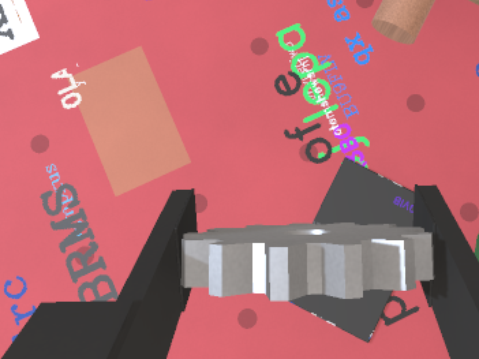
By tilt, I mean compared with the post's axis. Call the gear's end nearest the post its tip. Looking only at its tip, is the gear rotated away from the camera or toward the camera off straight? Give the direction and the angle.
Toward the camera, 2°

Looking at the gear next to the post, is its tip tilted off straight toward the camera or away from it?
Its tip is tilted off toward the camera.

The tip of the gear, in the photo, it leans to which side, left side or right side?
left

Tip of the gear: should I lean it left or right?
Right.

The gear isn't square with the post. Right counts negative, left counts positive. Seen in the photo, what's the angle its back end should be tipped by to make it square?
28°

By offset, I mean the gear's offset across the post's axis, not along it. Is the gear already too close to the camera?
No

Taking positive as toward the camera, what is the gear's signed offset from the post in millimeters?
-1.9 mm

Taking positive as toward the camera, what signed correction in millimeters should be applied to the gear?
+1.9 mm

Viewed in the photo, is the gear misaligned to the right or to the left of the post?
Right
